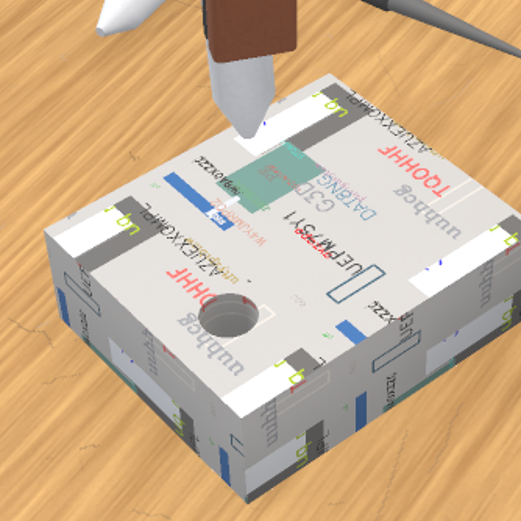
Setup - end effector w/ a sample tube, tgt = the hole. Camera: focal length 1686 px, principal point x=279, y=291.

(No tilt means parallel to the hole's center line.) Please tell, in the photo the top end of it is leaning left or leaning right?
left

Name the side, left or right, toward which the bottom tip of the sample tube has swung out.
right

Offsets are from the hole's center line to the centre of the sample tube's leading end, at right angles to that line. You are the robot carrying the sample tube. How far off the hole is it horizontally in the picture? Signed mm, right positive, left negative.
+6 mm

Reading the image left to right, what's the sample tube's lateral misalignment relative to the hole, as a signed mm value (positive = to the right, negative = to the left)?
+6 mm

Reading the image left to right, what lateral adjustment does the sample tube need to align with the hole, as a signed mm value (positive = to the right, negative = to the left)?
-6 mm

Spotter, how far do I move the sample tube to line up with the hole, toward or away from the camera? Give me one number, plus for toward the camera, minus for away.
+4 mm
